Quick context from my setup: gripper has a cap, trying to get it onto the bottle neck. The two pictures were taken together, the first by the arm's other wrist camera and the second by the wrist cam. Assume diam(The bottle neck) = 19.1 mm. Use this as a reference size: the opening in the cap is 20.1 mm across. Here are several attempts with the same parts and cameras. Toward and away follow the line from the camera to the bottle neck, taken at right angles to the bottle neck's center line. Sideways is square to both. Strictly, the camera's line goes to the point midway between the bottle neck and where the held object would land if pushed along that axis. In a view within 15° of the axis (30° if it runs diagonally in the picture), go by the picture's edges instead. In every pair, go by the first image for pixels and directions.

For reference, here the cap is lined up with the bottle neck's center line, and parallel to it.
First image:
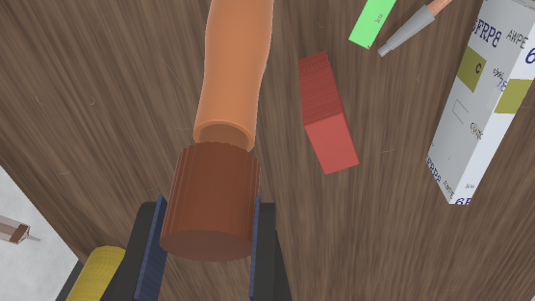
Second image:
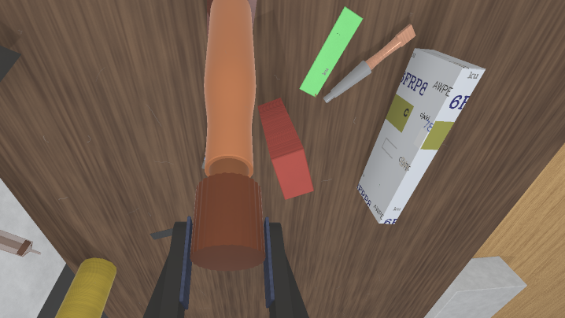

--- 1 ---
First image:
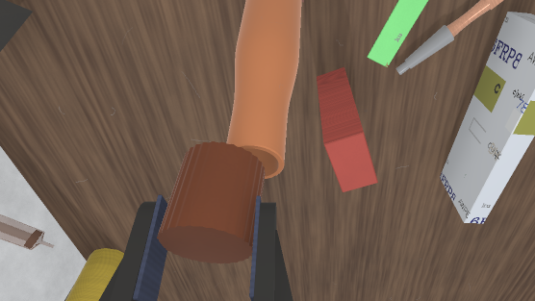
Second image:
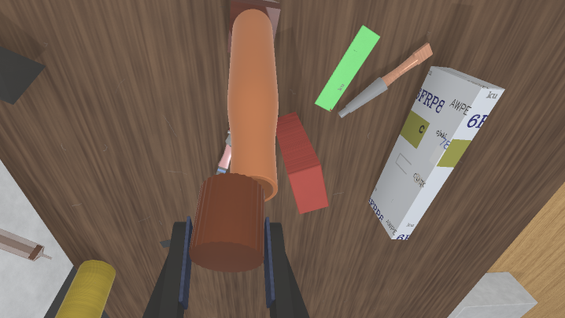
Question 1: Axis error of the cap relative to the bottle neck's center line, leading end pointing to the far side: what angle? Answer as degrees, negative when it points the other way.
1
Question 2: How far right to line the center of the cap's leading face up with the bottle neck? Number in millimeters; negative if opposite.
8.4
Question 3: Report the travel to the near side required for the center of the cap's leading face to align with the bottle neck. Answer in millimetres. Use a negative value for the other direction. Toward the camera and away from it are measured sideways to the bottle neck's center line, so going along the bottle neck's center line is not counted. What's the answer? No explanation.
-0.9
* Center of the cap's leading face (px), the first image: (225, 168)

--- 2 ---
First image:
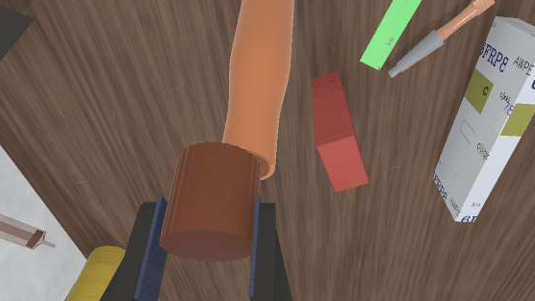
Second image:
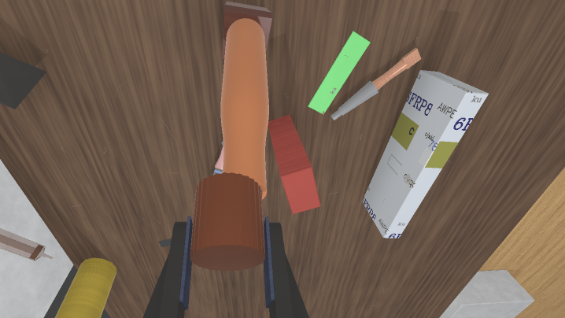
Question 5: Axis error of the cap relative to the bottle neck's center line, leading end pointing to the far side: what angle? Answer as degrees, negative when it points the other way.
-1
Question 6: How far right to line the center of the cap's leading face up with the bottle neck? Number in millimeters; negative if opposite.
8.2
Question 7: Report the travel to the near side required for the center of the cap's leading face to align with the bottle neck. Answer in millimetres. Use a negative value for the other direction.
-8.8
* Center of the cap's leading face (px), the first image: (220, 166)

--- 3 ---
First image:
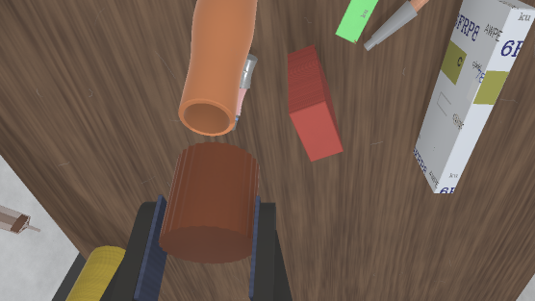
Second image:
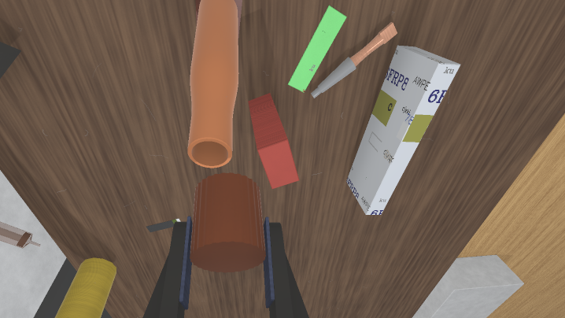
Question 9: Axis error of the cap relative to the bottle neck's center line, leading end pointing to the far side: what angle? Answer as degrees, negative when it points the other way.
4
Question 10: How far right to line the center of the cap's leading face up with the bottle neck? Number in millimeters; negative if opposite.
-6.3
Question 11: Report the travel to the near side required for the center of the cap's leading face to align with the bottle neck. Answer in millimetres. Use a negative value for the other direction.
-6.5
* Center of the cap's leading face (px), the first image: (219, 168)

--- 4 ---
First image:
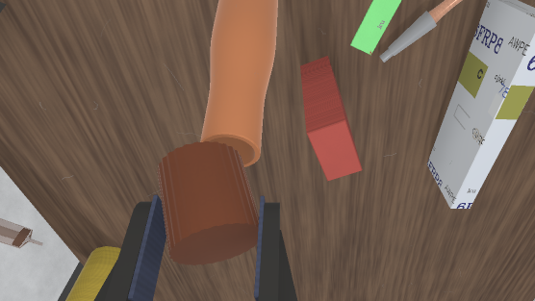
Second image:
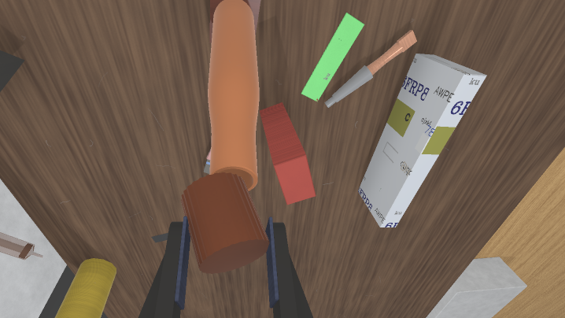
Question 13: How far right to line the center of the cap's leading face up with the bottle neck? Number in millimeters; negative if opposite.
7.7
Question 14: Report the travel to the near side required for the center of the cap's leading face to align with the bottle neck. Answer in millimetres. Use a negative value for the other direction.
-0.7
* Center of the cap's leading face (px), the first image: (201, 167)

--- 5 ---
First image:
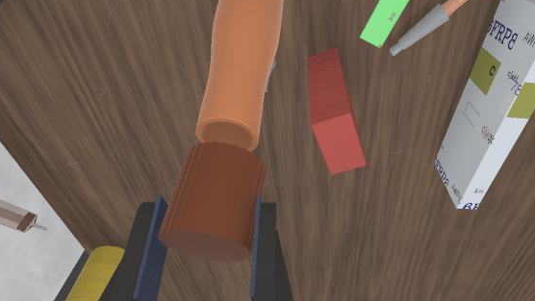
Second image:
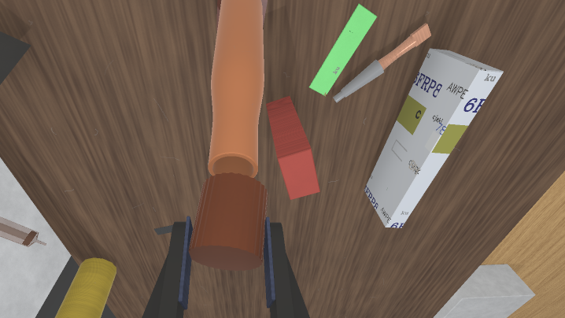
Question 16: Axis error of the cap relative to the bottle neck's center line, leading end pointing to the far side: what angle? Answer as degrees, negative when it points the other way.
-2
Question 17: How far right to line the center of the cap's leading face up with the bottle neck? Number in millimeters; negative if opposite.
-1.6
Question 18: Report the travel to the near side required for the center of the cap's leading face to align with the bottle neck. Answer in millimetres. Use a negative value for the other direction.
1.7
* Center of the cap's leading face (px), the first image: (228, 165)
